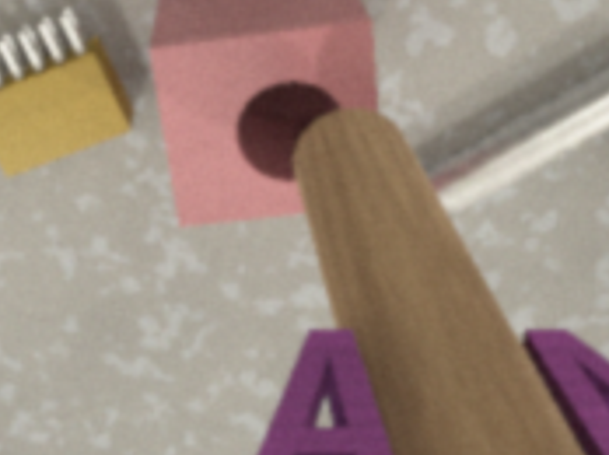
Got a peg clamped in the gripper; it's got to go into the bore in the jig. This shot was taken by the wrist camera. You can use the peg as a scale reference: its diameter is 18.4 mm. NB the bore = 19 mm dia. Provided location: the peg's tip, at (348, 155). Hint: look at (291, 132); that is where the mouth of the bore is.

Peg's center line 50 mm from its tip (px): (435, 368)
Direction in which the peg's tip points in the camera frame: [0.00, -0.37, 0.93]
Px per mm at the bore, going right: 5.9
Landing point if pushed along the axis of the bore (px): (340, 130)
